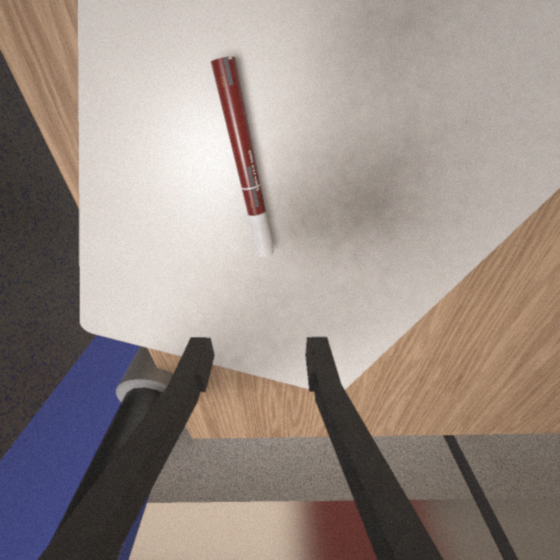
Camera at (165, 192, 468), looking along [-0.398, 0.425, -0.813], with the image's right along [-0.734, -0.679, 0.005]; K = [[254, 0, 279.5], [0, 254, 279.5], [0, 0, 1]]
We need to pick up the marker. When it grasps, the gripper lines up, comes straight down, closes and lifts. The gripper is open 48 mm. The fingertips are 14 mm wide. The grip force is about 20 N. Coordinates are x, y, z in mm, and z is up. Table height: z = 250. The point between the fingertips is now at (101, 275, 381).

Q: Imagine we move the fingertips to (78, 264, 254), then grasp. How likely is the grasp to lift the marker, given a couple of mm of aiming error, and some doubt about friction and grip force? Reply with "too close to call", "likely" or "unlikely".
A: unlikely

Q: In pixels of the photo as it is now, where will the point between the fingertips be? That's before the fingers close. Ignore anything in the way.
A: (294, 244)
